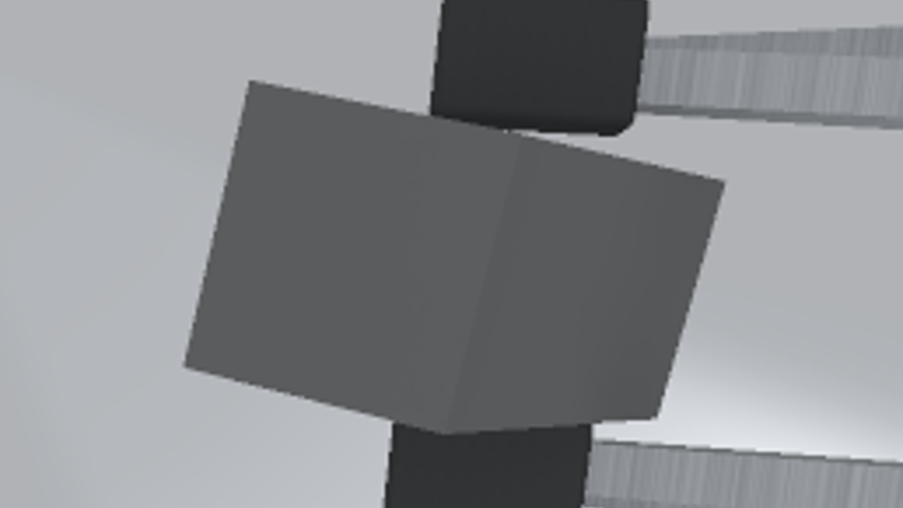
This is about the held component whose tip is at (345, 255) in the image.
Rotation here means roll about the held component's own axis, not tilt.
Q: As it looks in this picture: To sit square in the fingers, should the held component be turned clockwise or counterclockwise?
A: Counterclockwise
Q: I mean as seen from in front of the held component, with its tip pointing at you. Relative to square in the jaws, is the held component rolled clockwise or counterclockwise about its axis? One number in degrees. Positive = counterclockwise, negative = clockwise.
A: -8.6
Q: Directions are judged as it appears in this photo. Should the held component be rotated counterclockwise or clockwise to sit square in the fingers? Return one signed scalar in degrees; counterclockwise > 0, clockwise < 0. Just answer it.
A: 8.6
